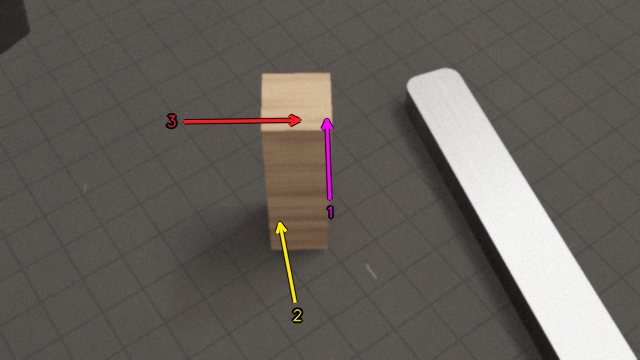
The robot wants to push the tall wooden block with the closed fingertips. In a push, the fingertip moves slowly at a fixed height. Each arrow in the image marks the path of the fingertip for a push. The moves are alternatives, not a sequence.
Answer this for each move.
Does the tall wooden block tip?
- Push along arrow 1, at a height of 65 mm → Yes.
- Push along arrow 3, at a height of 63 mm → Yes.
